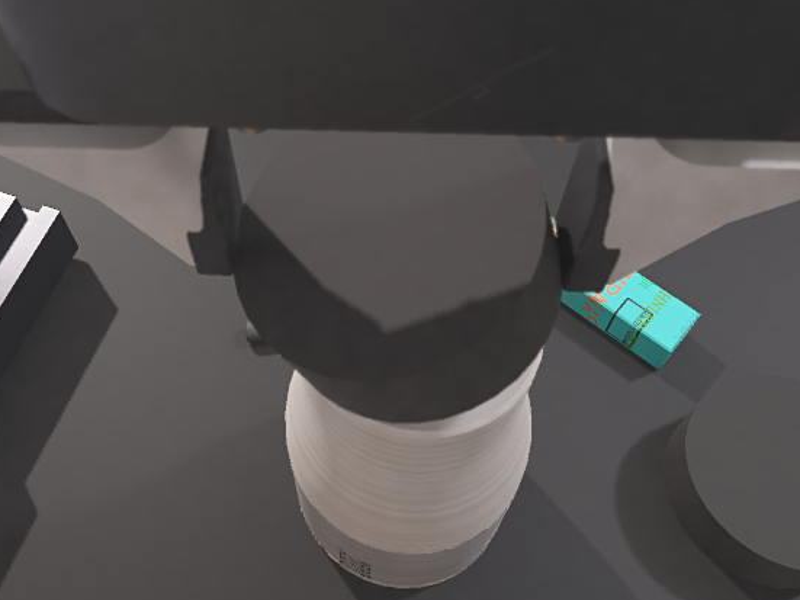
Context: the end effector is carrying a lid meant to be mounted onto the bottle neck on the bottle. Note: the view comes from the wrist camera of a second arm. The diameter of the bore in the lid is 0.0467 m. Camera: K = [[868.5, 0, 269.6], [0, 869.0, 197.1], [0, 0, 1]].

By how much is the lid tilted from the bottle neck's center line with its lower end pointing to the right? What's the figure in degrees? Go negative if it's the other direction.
17
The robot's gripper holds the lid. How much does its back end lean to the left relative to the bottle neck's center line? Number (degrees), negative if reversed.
17
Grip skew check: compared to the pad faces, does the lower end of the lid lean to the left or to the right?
right
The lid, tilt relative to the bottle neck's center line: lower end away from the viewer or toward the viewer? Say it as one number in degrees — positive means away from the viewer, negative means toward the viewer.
5
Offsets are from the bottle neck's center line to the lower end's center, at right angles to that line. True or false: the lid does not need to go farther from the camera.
False
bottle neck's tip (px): (418, 315)
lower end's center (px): (412, 281)
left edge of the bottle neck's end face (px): (301, 300)
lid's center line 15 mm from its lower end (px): (388, 241)
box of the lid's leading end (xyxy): [280, 160, 562, 424]
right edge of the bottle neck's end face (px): (540, 331)
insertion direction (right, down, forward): [0.09, 0.56, 0.82]
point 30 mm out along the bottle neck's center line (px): (428, 229)
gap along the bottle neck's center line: 14.2 mm
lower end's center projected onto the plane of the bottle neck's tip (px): (409, 318)
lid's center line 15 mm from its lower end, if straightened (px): (417, 236)
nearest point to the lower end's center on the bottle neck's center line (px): (422, 278)
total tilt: 18°
